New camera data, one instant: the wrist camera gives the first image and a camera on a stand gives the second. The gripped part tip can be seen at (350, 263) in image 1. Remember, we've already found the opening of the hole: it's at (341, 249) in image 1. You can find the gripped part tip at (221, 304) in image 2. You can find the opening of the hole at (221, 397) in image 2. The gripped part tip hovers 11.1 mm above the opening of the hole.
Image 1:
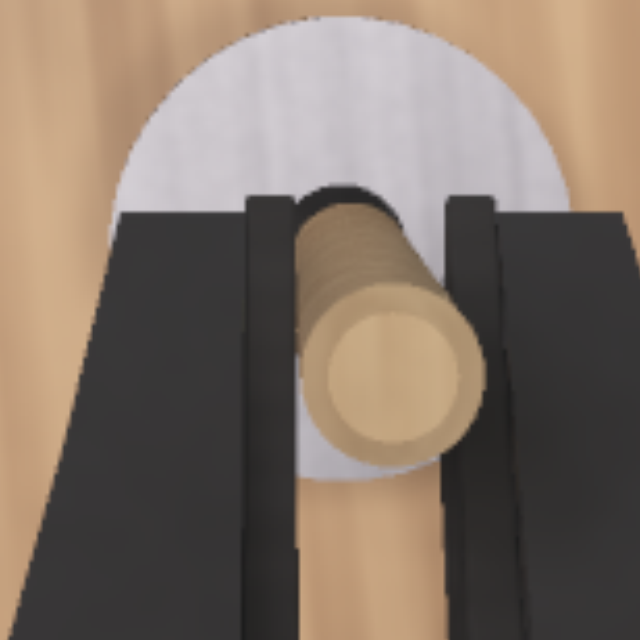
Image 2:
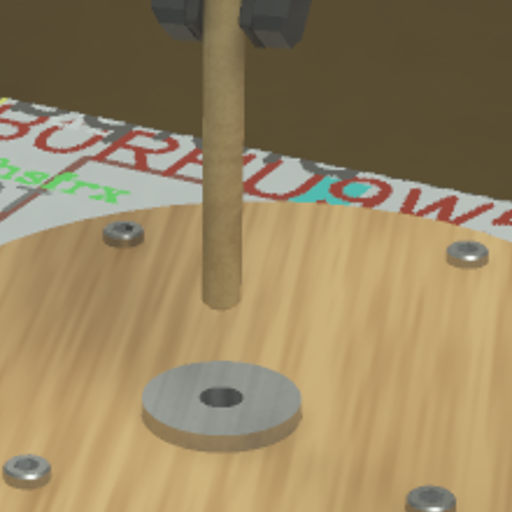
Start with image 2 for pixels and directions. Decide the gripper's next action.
It's lined up and straight, so guide it straight in.
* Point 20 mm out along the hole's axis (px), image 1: (351, 275)
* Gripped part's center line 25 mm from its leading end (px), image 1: (365, 302)
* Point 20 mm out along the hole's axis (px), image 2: (223, 227)
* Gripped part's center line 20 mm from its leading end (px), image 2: (223, 128)
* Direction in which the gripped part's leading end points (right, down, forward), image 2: [0.04, 0.87, 0.49]
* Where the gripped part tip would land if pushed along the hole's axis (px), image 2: (220, 397)
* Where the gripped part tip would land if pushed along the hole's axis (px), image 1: (345, 249)
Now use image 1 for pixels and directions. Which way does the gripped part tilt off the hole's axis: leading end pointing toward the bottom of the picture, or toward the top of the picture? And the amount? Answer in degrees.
0°
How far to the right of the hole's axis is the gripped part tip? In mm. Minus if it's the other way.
0.1
